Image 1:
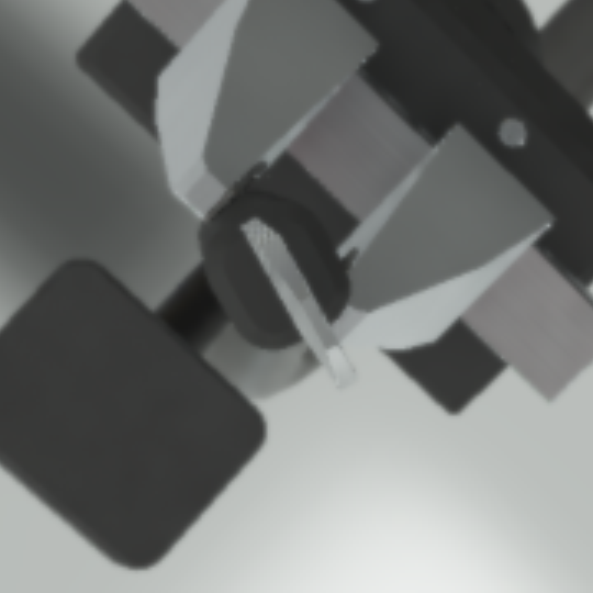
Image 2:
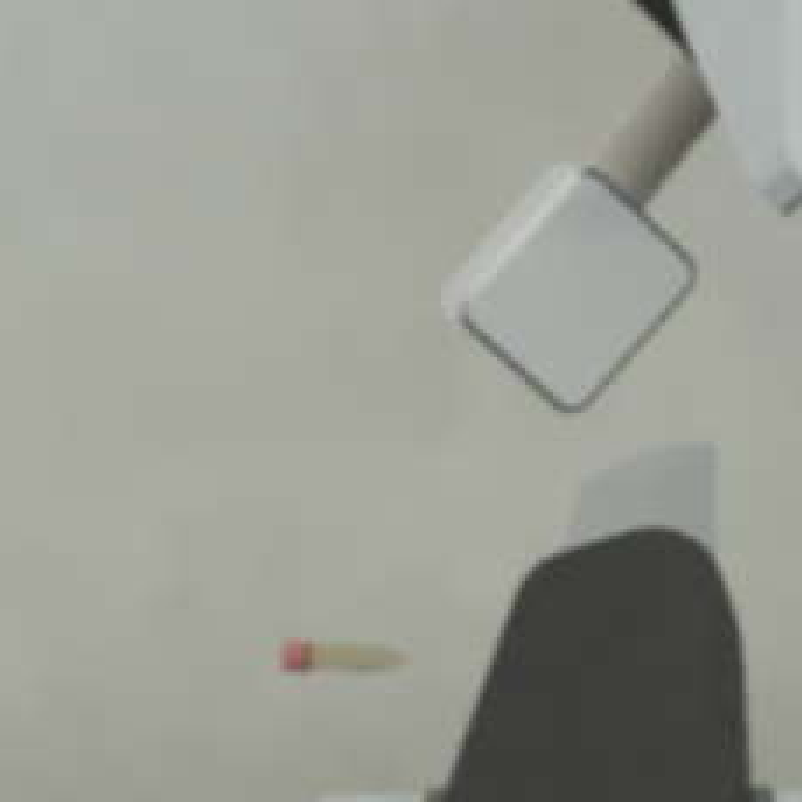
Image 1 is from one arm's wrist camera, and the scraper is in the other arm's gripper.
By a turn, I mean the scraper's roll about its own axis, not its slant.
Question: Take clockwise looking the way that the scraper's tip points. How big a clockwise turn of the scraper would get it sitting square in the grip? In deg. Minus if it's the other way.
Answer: 18
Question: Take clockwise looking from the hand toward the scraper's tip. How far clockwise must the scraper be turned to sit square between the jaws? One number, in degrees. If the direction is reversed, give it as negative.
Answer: 18
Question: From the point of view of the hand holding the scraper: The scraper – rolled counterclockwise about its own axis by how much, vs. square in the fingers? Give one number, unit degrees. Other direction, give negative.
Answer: 18
